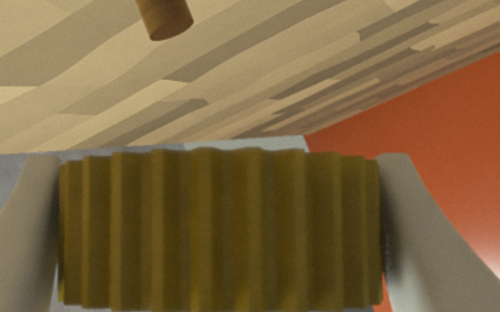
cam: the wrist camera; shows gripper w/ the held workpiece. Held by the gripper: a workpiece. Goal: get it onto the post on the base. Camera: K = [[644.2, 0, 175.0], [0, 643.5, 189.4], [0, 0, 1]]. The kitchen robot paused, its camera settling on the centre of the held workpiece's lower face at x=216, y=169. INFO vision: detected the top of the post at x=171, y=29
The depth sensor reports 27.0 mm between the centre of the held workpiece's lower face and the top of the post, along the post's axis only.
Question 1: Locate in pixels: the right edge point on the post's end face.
x=193, y=20
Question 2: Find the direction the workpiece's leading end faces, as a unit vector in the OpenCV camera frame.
[0.00, -1.00, 0.08]
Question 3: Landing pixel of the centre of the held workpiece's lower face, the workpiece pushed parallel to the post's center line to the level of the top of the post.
x=163, y=33
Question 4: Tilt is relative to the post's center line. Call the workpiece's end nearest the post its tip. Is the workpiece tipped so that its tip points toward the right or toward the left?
Its tip points toward the right.
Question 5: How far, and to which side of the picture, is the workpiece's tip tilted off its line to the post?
21° to the right
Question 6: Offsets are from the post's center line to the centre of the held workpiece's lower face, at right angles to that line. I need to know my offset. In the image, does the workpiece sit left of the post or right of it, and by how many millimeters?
Left of it, 1.6 mm
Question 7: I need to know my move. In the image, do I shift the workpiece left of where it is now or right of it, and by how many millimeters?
Right of it, 1.6 mm
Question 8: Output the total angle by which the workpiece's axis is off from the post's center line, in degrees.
21
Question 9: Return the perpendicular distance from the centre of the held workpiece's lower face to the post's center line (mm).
1.6
